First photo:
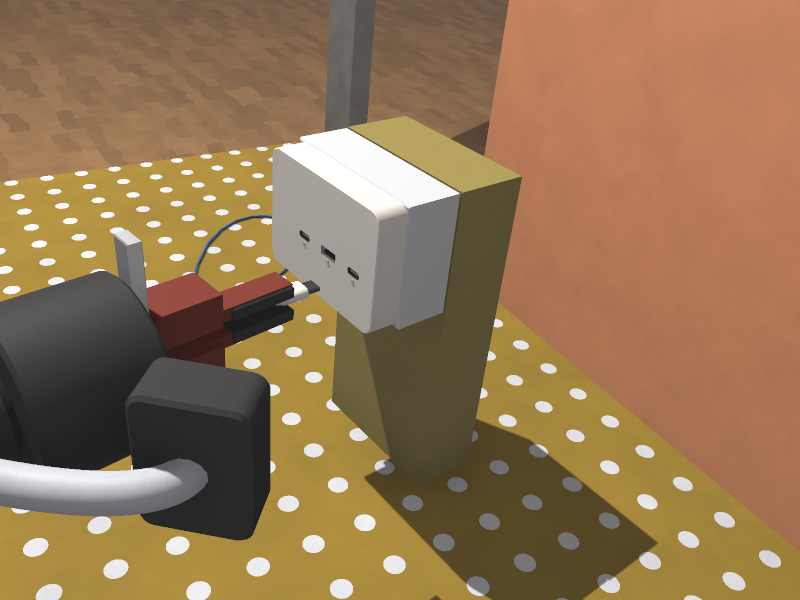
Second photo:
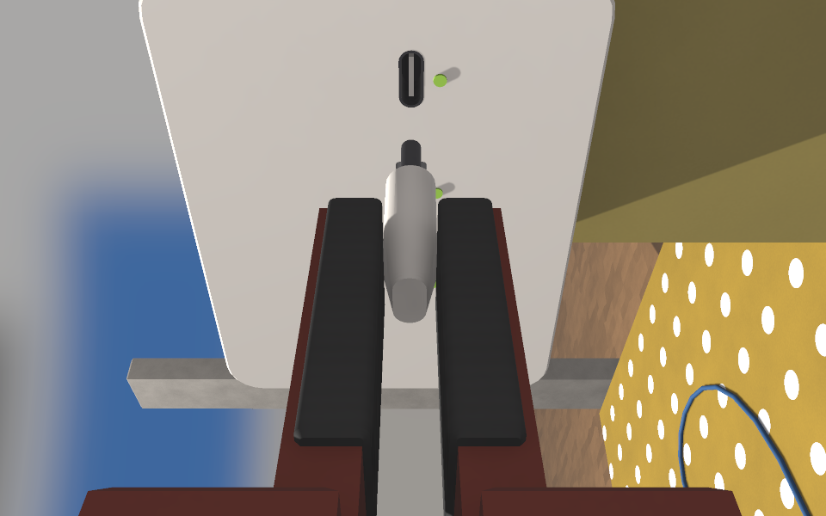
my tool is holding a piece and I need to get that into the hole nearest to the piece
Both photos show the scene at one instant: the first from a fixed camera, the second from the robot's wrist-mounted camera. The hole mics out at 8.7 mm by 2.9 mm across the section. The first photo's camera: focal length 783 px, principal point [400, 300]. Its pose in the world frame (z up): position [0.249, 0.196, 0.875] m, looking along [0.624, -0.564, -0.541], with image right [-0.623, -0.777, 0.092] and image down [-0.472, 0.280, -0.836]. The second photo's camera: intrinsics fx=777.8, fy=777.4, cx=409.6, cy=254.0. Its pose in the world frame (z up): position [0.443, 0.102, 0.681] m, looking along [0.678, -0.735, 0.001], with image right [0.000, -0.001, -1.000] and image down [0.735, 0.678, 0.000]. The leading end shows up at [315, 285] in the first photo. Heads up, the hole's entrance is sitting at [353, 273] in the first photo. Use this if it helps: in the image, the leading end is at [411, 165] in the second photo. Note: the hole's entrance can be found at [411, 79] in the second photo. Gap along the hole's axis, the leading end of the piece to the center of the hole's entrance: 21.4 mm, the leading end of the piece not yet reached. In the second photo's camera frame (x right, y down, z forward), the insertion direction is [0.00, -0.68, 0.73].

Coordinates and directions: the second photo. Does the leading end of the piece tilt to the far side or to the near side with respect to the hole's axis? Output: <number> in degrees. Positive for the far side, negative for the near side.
0
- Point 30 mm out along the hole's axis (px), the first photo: [299, 290]
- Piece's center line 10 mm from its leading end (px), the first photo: [297, 291]
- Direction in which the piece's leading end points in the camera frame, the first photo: [0.77, -0.28, 0.57]
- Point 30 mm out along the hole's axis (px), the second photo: [411, 208]
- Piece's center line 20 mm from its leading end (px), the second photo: [409, 274]
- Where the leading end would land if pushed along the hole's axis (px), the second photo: [411, 79]
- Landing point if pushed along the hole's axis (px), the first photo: [353, 273]
